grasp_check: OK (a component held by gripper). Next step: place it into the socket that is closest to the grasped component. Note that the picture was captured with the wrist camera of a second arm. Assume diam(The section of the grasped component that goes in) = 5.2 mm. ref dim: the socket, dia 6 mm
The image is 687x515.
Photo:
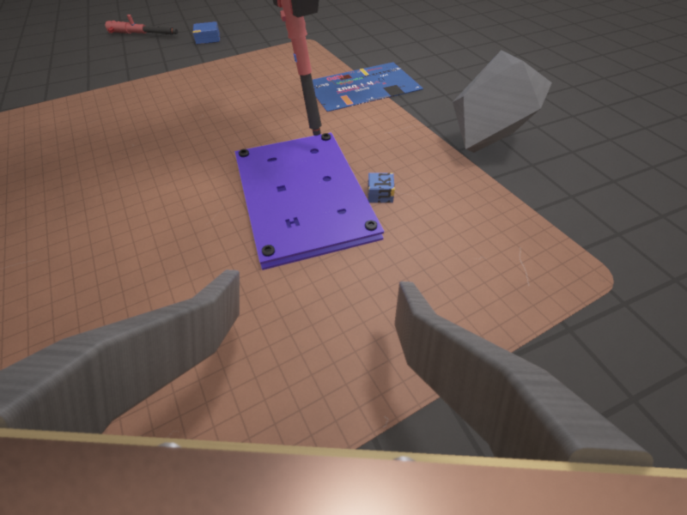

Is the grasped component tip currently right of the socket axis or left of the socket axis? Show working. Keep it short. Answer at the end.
Tip at (317, 134), socket at (314, 151)
Gap along the axis ≈ 11.4 mm
Pushed straight in, it lands at (318, 149)
Its miss has a component of 4.1 px right
Scale that way ≈ 1.5 px/mm
Offset = 4.1 / 1.5 = 2.7 mm
So: right
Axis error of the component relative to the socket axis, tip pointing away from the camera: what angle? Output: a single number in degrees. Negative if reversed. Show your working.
Tip at (317, 134)
50 mm back along its center line: (300, 48)
If it were straight, that would be at (310, 52)
The difference has a component of 6.0 px away from the camera
At about 0.77 px/mm, that's 6.0 / 0.77 = 7.8 mm
Its tail end leans asin(7.8 / 50) = 9° that way, so its tip points toward the camera
So: -9
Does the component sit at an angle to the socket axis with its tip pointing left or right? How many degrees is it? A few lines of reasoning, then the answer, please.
Tip at (317, 134)
50 mm back along its center line: (300, 48)
If it were straight, that would be at (310, 52)
The difference has a component of 10.2 px left
At about 1.83 px/mm, that's 10.2 / 1.83 = 5.6 mm
Its tail end leans asin(5.6 / 50) = 6° that way, so its tip points right
So: right, 6°
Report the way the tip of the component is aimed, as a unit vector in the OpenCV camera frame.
[0.15, 0.73, 0.67]
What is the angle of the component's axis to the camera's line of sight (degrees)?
67°
